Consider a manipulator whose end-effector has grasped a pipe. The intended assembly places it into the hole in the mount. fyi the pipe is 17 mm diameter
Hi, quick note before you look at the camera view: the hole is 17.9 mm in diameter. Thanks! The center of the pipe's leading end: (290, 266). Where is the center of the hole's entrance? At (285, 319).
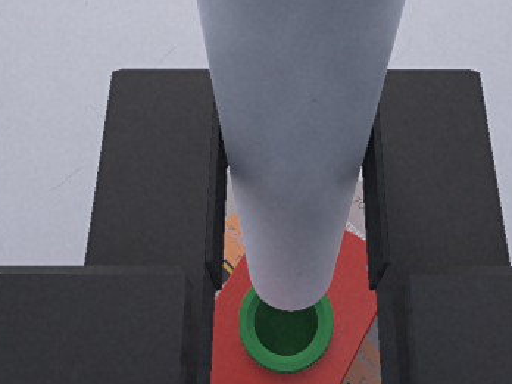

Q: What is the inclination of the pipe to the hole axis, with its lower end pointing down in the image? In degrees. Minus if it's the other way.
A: -1

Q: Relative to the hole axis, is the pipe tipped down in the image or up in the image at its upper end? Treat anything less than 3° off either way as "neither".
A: neither

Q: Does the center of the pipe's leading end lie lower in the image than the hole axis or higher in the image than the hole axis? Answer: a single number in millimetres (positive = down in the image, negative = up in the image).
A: 0
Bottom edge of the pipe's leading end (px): (291, 310)
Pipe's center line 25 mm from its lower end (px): (292, 232)
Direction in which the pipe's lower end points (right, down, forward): [0.00, 0.51, 0.86]
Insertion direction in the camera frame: [0.01, 0.53, 0.85]
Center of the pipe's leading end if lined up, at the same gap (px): (284, 264)
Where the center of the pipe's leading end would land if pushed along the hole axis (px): (290, 321)
